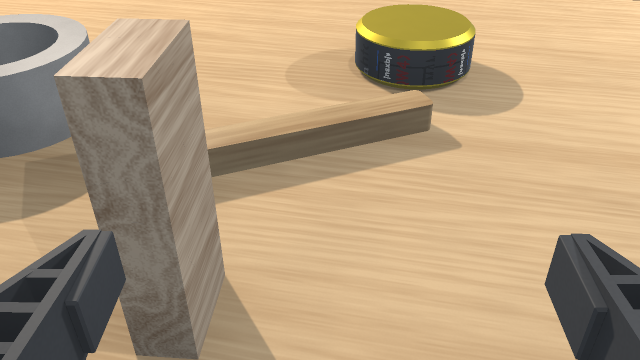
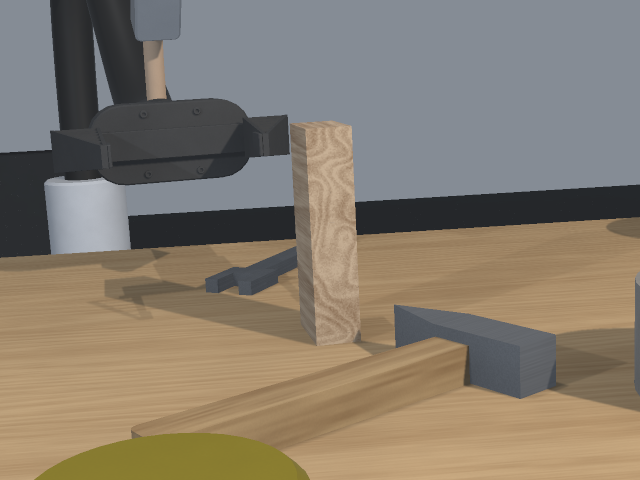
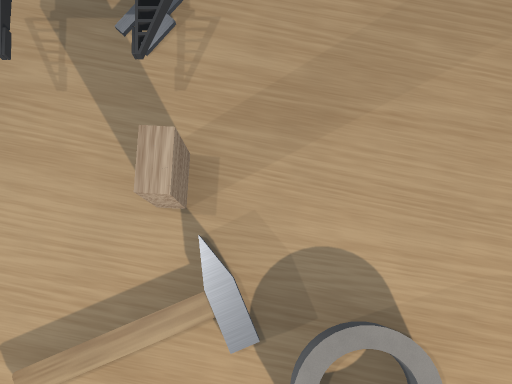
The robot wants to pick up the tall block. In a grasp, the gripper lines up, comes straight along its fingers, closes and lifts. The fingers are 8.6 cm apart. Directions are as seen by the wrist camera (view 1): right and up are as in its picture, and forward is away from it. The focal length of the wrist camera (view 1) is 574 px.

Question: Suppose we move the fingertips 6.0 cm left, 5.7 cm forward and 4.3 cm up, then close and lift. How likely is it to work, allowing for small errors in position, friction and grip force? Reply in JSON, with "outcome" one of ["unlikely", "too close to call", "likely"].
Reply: {"outcome": "likely"}

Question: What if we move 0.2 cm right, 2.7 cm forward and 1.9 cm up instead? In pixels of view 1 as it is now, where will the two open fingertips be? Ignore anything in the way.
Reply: (166, 165) and (513, 167)
